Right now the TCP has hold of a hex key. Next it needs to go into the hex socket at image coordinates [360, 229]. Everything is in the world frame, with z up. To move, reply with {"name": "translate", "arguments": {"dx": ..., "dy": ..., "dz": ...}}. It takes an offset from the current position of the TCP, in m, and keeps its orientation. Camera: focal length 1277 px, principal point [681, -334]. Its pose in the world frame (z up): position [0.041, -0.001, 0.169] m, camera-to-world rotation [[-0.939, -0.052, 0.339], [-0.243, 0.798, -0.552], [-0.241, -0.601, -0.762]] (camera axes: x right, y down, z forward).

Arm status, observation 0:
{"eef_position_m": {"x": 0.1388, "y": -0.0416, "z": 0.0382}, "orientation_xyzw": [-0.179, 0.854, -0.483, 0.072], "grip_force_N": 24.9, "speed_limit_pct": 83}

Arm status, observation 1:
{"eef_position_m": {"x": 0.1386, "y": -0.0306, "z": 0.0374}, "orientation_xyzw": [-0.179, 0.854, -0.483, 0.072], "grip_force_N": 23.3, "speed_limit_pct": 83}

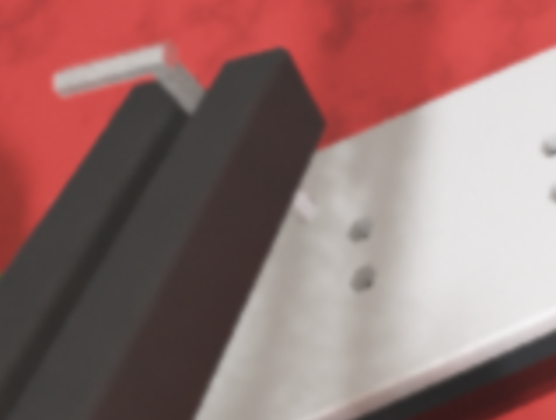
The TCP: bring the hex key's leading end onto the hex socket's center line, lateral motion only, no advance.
{"name": "translate", "arguments": {"dx": 0.0001, "dy": -0.0035, "dz": -0.0007}}
